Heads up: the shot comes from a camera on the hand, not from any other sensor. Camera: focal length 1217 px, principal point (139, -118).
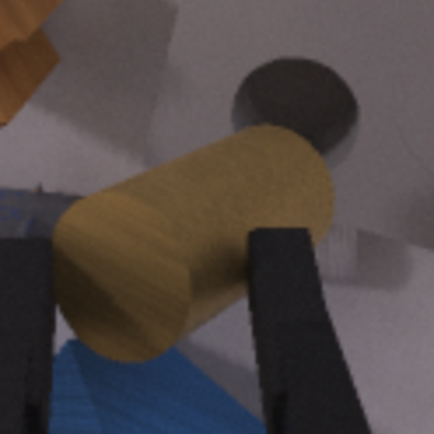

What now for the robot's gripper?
Tilt the grasped part's rear end 21° to the right and 5° further from the camera, pivoting on its leading end. Move the grasped part 1.5 mm to the right and 5.6 mm nearer to the camera. Then slide it straight in.
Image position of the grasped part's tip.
(272, 192)
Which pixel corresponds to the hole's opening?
(295, 118)
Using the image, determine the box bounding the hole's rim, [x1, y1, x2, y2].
[231, 57, 359, 178]
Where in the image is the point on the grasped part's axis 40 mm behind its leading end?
(152, 257)
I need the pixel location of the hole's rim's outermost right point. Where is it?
(358, 132)
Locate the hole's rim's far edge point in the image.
(283, 177)
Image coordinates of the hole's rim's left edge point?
(232, 104)
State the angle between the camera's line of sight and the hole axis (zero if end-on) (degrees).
21°
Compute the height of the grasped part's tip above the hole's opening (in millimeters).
21.3 mm
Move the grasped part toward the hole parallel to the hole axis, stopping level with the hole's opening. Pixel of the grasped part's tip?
(281, 145)
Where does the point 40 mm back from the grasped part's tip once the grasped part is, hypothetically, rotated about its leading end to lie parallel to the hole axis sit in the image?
(248, 311)
